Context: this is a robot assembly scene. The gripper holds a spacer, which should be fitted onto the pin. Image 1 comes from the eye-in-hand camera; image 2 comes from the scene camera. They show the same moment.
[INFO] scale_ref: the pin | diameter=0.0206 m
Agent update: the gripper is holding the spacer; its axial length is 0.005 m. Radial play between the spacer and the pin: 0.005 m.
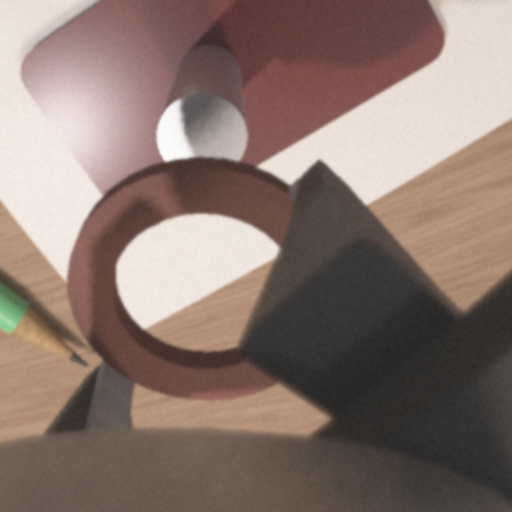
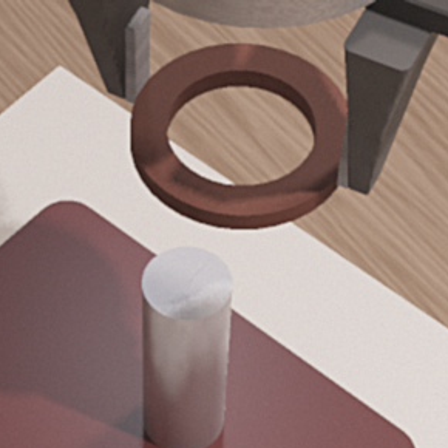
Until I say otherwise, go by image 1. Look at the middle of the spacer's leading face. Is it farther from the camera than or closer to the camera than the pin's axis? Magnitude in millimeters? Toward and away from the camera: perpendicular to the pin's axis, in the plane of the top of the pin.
11.0 mm farther
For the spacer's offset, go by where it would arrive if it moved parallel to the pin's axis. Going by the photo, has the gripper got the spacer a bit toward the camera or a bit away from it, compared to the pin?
A bit away from the camera, 11.0 mm.
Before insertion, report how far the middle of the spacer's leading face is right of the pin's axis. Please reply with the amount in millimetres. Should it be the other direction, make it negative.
+2.2
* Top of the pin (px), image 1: (202, 137)
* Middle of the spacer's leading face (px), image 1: (204, 280)
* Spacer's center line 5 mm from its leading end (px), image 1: (204, 296)
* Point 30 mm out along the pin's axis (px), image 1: (197, 189)
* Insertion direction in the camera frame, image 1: [-0.12, -0.32, 0.94]
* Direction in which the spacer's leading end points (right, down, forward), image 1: [-0.11, -0.32, 0.94]
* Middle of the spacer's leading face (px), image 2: (240, 142)
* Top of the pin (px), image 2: (187, 282)
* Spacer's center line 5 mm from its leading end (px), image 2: (241, 127)
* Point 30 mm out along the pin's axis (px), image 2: (189, 201)
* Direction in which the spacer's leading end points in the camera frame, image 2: [0.02, 0.54, 0.84]
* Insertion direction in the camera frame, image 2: [0.02, 0.54, 0.84]
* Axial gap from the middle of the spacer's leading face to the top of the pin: 44.1 mm
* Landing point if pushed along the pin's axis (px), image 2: (232, 267)
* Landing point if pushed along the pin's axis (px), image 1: (208, 182)
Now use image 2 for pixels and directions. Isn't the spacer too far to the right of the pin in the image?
Yes
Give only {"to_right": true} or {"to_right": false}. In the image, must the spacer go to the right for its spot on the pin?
{"to_right": false}
